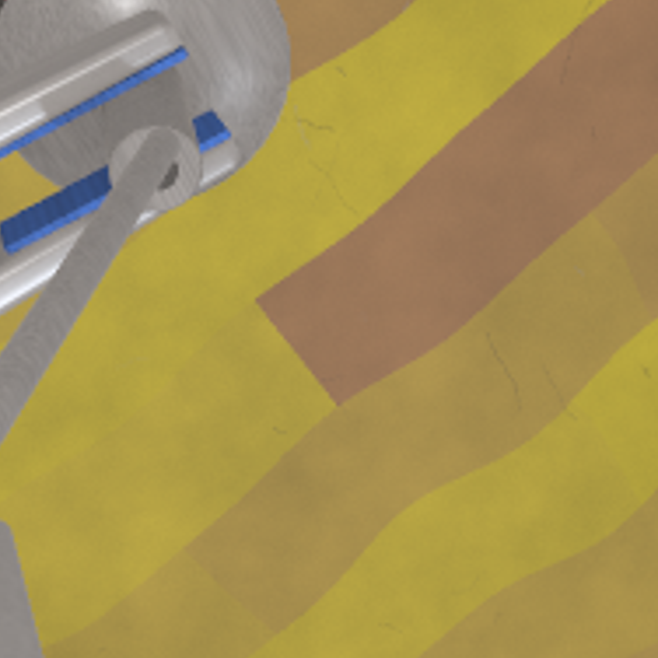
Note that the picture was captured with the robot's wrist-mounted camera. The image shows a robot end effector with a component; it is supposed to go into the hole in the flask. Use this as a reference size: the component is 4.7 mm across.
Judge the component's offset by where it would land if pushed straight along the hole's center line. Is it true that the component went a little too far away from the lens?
No
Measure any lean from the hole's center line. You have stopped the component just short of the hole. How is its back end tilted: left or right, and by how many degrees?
Left, 16°
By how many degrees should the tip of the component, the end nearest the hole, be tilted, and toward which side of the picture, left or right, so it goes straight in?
16° to the left
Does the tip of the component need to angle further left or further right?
Further left
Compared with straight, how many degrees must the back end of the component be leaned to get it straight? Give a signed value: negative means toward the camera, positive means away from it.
+4°
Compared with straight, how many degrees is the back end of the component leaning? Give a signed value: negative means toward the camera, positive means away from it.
-4°
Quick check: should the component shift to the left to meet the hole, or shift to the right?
It should shift to the left.
